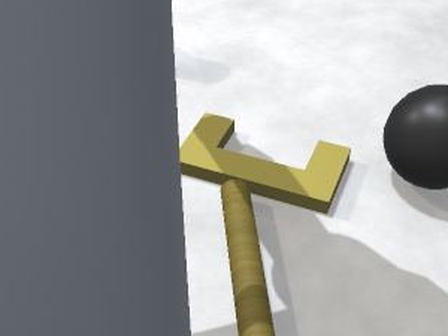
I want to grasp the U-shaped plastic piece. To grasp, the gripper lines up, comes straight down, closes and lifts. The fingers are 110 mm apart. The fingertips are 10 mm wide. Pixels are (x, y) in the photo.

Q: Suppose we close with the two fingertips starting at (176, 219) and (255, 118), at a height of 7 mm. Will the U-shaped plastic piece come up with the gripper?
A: Yes
